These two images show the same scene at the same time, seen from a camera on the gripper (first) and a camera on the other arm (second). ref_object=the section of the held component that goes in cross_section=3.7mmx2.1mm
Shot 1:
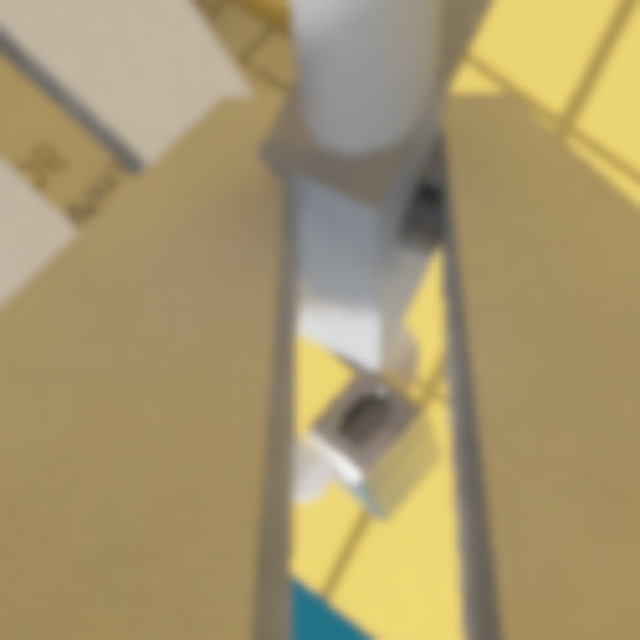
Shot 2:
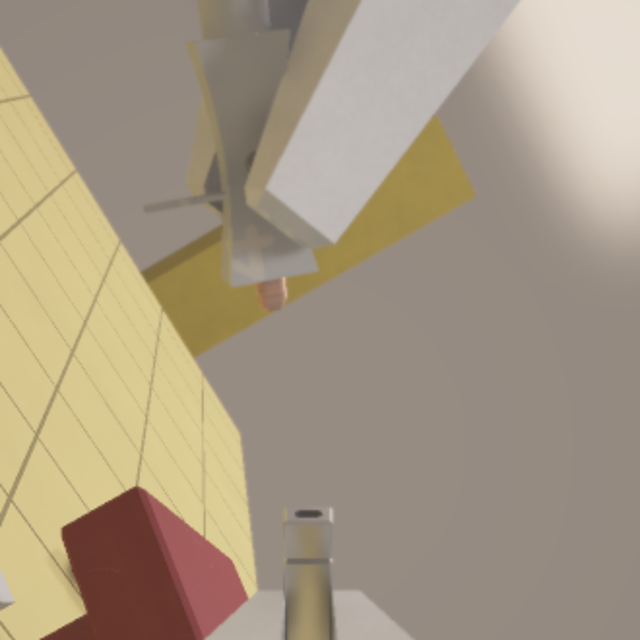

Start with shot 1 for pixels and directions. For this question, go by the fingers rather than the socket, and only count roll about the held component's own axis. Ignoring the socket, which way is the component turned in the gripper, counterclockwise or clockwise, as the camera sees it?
It's turned clockwise in the gripper.
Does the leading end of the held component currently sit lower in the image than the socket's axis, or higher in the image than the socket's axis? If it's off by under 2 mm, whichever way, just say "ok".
Higher
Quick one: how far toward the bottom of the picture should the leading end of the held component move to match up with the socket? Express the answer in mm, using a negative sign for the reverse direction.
3.3
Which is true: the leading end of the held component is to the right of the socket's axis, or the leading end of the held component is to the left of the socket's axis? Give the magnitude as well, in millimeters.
Right, 2.7 mm
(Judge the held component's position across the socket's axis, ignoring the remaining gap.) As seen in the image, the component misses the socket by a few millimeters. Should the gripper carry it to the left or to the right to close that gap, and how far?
To the left, 2.7 mm
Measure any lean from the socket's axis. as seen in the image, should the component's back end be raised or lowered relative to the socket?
it should be lowered.
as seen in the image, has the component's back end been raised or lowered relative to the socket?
it's been raised.
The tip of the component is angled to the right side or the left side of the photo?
It is angled to the left side.
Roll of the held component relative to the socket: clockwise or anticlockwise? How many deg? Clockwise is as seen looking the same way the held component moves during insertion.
Anticlockwise, 16°
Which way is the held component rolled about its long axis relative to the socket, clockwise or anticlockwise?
Anticlockwise
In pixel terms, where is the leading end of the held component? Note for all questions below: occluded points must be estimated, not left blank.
(372, 281)
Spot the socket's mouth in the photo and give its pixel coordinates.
(364, 418)
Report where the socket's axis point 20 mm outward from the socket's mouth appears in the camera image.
(339, 367)
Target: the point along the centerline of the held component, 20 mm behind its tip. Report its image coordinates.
(370, 169)
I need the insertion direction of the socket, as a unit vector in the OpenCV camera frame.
[0.09, 0.38, 0.92]
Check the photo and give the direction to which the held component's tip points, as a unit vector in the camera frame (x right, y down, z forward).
[0.02, 0.46, 0.89]
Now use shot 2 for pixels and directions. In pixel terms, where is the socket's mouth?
(308, 513)
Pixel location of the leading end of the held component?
(273, 309)
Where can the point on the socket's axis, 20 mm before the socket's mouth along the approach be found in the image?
(307, 376)
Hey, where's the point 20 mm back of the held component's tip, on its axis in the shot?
(252, 150)
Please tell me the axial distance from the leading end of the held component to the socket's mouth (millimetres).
29.1 mm
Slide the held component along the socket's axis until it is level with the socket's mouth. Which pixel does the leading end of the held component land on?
(277, 514)
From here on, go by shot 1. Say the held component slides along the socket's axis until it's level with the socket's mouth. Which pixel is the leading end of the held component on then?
(405, 367)
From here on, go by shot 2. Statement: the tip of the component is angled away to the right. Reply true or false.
true
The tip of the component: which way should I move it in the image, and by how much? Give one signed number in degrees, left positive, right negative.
7°
